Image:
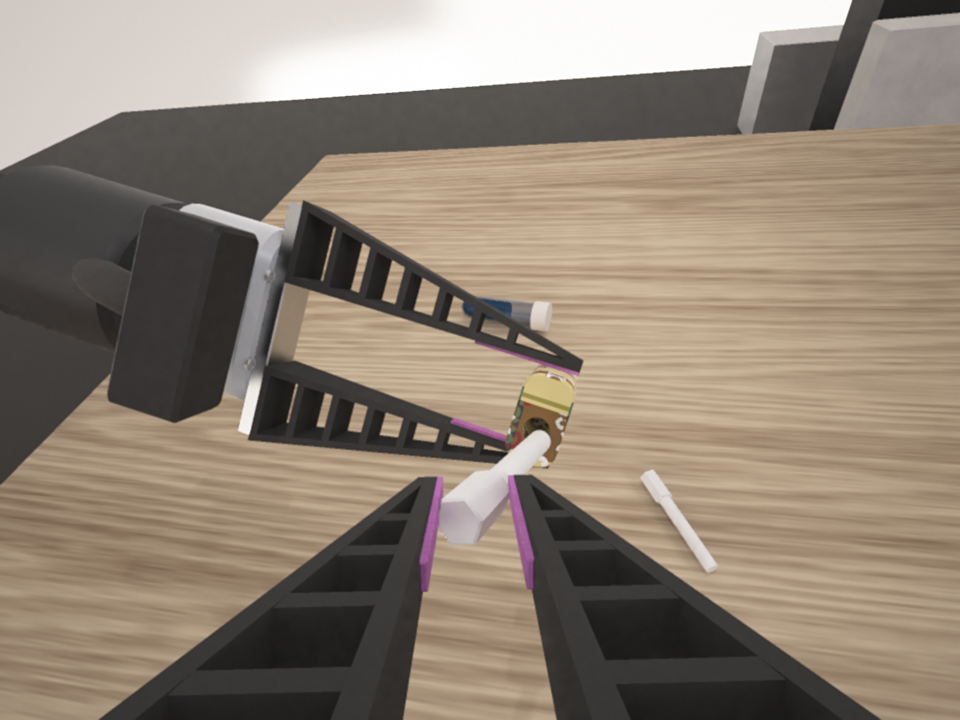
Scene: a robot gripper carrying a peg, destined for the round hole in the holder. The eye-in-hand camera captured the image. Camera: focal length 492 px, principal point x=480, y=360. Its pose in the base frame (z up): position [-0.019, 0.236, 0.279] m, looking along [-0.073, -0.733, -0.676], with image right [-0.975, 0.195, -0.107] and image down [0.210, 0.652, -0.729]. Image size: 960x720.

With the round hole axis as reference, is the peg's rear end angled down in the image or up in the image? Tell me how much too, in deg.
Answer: Down, 1 deg
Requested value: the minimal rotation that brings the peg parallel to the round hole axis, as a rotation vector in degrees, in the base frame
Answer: [-1, -6, 8]
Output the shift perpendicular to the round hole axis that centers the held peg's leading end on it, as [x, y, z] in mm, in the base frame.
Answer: [0.5, -2.2, 2.4]
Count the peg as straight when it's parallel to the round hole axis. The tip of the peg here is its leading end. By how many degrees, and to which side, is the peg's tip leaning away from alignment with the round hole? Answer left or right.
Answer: 10 degrees, right
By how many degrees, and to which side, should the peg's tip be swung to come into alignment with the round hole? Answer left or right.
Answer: 10 degrees, left
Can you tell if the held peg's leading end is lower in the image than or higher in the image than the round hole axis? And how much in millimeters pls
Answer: Lower, 3.1 mm
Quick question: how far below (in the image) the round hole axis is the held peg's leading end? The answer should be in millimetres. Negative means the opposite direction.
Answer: 3.1
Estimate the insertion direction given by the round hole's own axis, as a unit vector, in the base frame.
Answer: [-0.28, -0.74, -0.62]
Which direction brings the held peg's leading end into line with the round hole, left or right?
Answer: Left
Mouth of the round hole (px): x=536, y=430
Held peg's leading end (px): x=539, y=441
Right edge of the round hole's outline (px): x=550, y=431
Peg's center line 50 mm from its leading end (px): x=482, y=497
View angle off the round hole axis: 14 deg
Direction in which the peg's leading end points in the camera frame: [0.37, -0.10, 0.93]
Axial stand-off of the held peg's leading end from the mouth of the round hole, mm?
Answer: Can't tell exactly from nearly end-on: about 0 to 14 mm. A side view would help.
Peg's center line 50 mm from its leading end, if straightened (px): x=521, y=499
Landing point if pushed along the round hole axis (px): x=540, y=440
